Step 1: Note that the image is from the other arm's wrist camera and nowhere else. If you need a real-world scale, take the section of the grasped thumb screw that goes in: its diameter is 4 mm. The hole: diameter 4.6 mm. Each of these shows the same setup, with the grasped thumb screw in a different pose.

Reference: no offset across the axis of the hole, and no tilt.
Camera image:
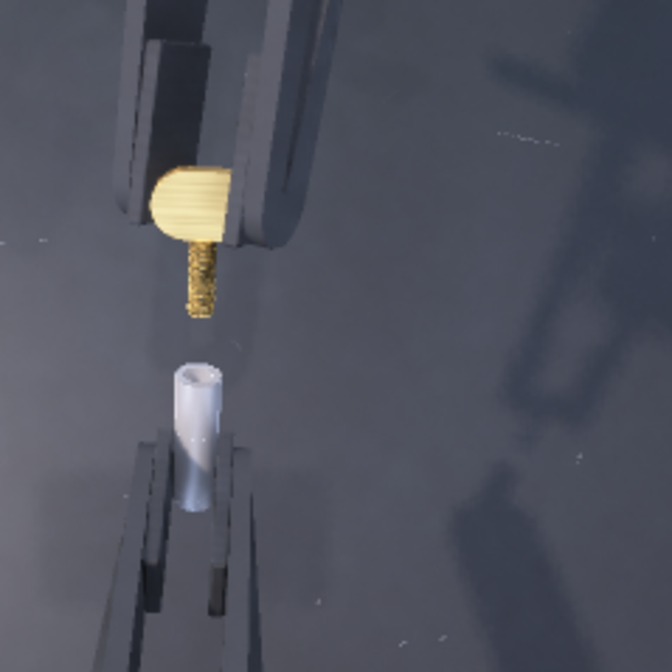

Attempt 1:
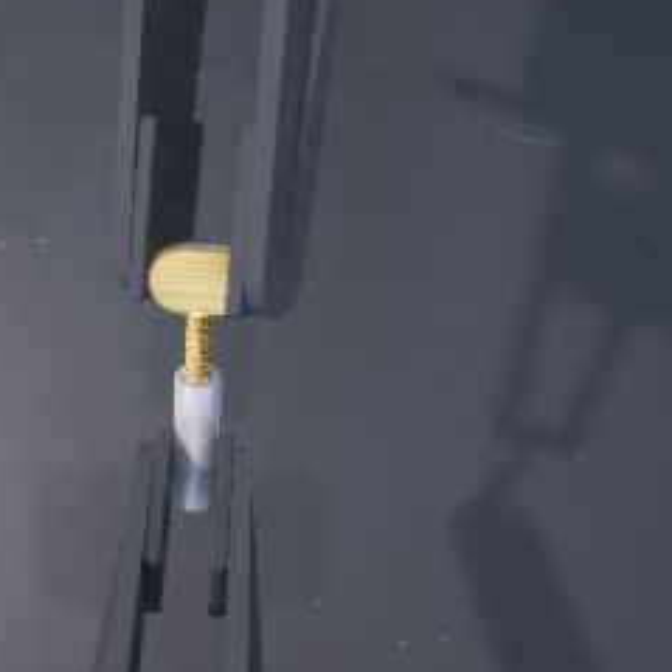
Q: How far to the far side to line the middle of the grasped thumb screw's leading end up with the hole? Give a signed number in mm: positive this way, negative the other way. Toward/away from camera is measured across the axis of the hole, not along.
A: 1.5
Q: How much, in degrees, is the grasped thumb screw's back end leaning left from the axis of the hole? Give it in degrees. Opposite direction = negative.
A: -1
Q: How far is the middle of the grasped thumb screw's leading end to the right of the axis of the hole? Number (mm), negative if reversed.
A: -0.2
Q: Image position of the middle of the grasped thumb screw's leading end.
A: (197, 376)

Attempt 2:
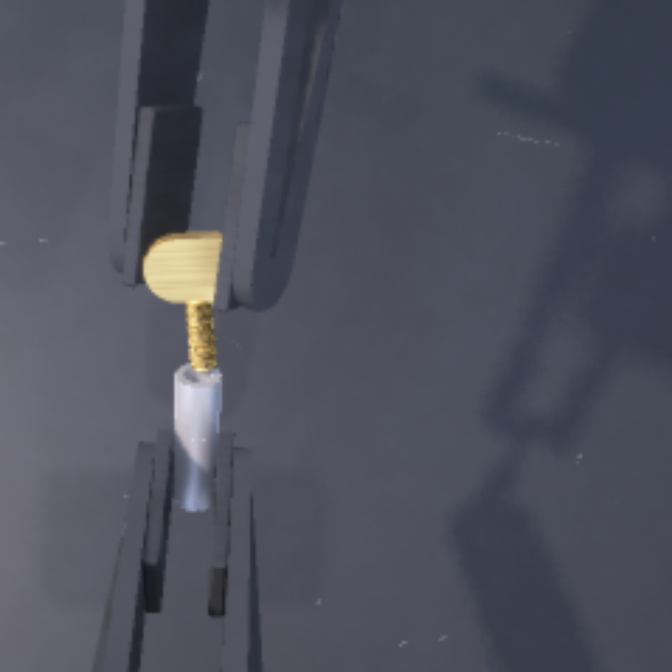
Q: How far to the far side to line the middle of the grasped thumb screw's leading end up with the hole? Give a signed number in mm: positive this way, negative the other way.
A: -1.1
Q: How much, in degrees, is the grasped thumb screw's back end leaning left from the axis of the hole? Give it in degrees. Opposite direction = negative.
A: 6
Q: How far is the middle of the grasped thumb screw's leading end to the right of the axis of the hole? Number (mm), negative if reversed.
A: 0.7
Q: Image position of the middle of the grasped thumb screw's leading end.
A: (203, 365)

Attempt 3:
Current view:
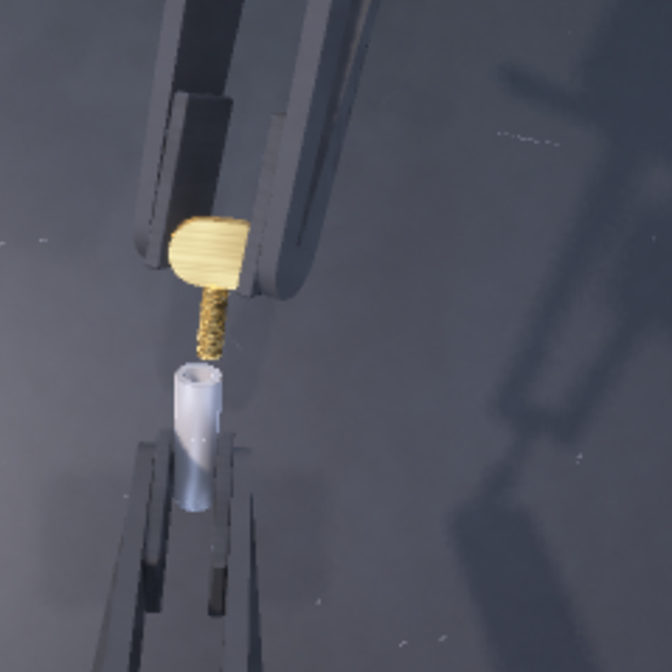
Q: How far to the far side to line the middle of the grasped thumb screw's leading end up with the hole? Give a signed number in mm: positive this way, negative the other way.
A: -2.4
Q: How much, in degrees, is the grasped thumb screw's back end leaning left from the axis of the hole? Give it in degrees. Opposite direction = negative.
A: -3
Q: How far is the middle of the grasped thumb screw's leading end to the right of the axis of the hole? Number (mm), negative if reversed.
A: 1.5
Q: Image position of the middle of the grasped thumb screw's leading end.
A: (209, 354)

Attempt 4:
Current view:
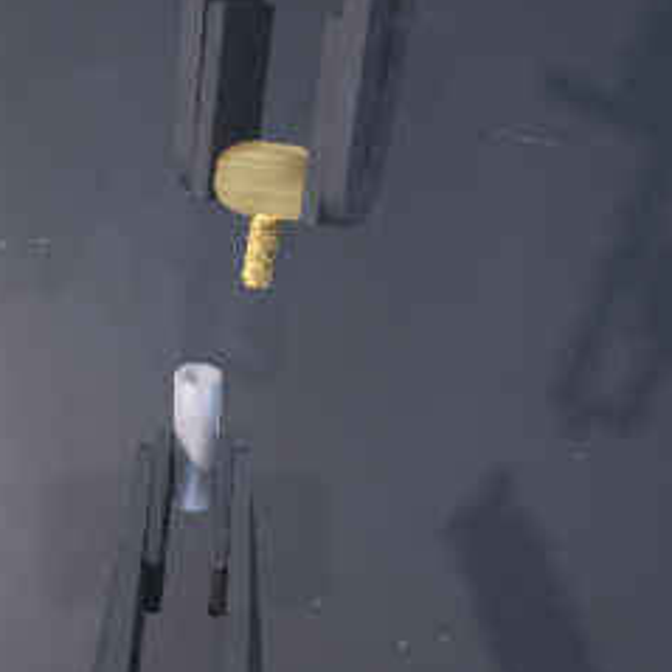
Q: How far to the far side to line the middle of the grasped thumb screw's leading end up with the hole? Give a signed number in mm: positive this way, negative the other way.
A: 3.9
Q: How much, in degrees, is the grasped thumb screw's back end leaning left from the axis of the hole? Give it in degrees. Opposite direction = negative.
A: -4
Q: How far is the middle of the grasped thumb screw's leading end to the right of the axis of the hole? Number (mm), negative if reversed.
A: 7.8
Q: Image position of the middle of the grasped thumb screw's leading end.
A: (256, 279)

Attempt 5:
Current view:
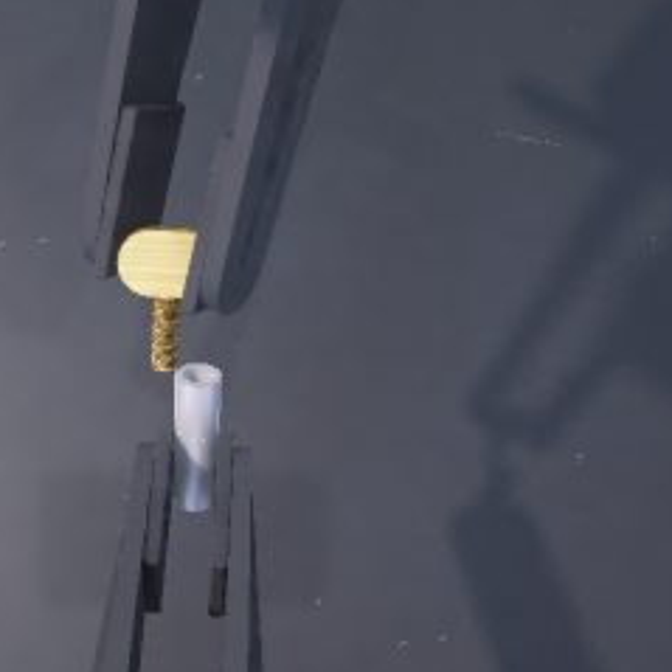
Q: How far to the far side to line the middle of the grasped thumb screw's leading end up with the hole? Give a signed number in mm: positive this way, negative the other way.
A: -1.7
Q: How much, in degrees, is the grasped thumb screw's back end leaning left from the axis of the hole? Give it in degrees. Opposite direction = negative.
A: -1
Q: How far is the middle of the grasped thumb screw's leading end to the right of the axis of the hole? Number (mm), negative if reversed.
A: -5.3
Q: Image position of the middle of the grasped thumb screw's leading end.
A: (164, 367)

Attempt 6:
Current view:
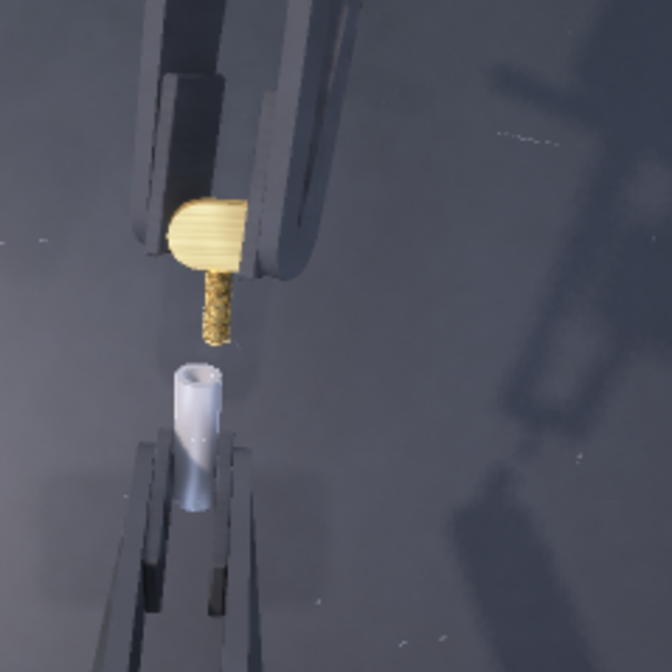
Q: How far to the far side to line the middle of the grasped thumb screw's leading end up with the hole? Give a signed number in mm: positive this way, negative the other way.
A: -1.0
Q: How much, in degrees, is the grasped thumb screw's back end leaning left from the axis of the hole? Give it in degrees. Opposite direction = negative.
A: 0
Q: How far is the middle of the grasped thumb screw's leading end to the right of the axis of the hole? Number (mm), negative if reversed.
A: 2.5
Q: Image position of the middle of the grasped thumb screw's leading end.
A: (216, 339)

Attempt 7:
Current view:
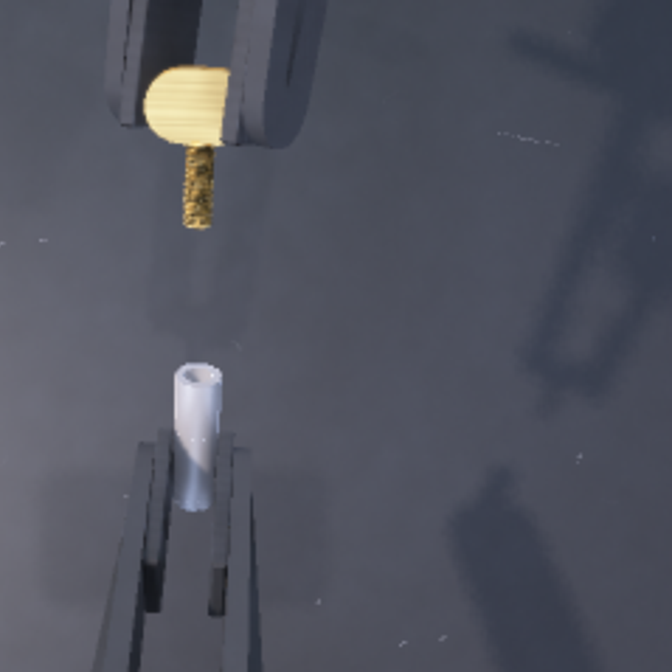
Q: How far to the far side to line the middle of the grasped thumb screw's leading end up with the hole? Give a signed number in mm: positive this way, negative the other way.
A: 1.8
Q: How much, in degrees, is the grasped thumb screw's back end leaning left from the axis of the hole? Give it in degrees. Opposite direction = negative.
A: 0
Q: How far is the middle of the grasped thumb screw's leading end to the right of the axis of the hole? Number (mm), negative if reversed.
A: -0.9
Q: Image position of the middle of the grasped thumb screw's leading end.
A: (197, 224)
